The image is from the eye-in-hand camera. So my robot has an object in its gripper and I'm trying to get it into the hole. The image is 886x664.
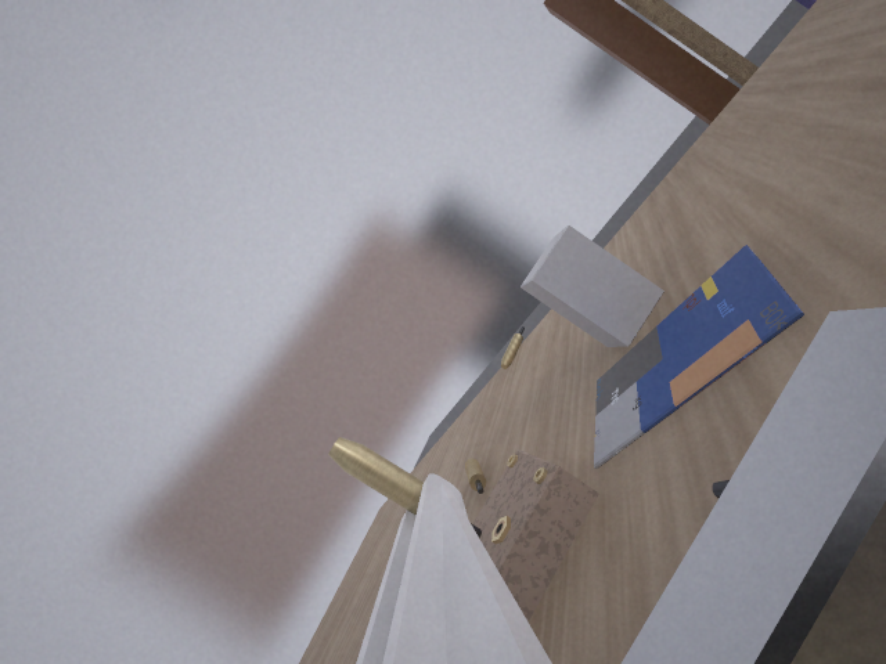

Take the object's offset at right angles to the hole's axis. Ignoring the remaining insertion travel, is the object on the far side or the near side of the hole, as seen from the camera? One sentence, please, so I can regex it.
It is on the near side.

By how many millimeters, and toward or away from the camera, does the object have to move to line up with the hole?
8.6 mm away from the camera.

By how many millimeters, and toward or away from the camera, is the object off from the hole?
8.6 mm toward the camera.

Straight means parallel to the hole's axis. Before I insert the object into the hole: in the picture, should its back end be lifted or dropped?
Lifted

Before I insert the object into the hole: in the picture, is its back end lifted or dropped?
Dropped

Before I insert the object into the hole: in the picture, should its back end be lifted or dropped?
Lifted

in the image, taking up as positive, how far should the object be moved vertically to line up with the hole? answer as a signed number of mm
+5.1 mm

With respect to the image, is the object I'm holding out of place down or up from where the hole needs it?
down

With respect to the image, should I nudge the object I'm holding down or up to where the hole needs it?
up
